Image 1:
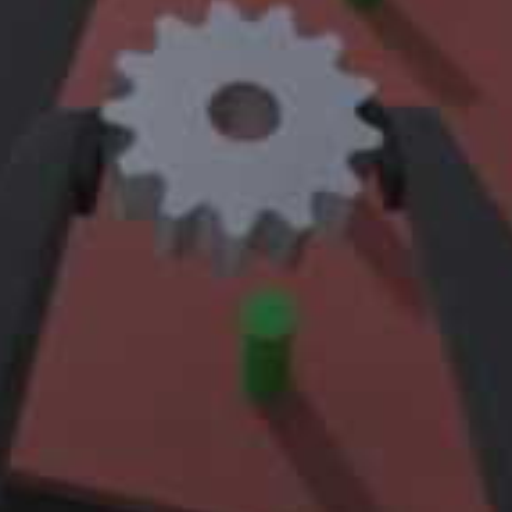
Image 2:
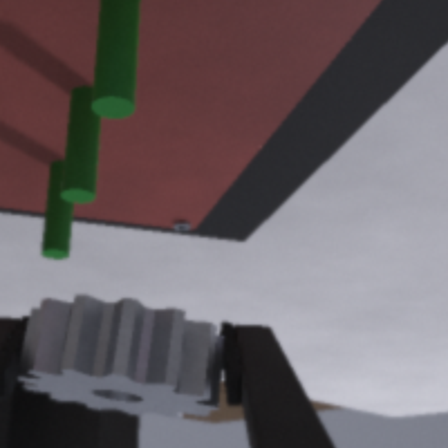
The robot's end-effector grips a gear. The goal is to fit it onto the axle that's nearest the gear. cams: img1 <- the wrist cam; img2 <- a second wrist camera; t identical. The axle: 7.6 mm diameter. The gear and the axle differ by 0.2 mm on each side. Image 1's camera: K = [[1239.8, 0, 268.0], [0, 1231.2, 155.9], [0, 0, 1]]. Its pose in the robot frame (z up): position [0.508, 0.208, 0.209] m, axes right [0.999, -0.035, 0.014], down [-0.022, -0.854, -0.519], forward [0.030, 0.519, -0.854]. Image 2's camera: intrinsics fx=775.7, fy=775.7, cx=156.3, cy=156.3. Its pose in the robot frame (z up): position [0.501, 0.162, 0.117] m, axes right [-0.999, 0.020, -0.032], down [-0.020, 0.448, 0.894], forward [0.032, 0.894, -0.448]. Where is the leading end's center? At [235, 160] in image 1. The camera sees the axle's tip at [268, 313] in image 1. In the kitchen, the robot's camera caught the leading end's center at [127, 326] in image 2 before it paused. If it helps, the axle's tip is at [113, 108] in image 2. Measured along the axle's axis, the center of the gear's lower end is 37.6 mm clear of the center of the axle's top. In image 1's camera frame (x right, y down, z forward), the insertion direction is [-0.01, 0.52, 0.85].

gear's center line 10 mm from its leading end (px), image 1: [244, 114]
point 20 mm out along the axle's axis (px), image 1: [270, 249]
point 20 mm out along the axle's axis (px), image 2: [106, 214]
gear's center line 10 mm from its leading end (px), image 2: [117, 392]
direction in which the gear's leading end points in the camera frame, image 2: [0.13, -0.88, 0.46]
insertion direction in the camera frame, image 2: [0.03, -0.89, 0.45]
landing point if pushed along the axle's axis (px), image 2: [138, 116]
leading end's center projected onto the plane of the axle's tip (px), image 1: [237, 297]
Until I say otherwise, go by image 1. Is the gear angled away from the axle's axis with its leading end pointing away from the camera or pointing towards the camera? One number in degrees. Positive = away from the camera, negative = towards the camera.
0.8
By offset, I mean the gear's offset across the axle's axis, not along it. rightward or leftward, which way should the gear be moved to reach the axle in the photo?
rightward
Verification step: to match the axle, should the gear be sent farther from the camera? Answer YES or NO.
NO
